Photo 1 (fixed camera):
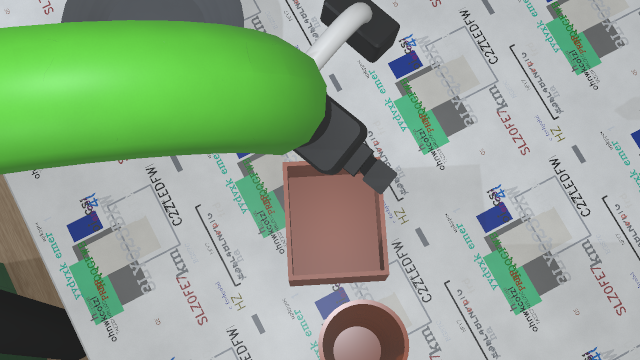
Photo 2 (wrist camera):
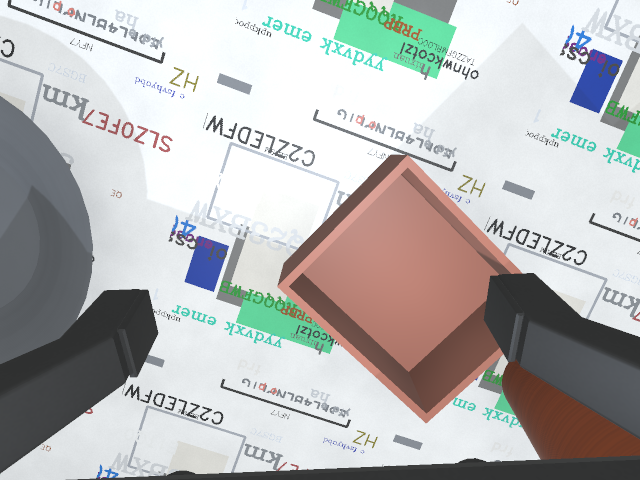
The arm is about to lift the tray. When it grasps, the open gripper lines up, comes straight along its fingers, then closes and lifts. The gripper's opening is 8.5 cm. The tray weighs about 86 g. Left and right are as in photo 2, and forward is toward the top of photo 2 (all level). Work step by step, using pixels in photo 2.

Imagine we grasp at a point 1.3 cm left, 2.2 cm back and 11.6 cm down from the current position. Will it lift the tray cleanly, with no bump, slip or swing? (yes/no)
Open fingertips: (209, 275) and (375, 269)
Their height above the table: 3.5 cm
Way in: clear.
The fingers overlap it by 1.6 cm from their tips.
Width at the pads: 1.4 cm
Once gripped, the pads press on it about 20° from head-on.
Weight: about 86 g
Center of mass: (405, 280)
The pads can hold that.
Answer: yes
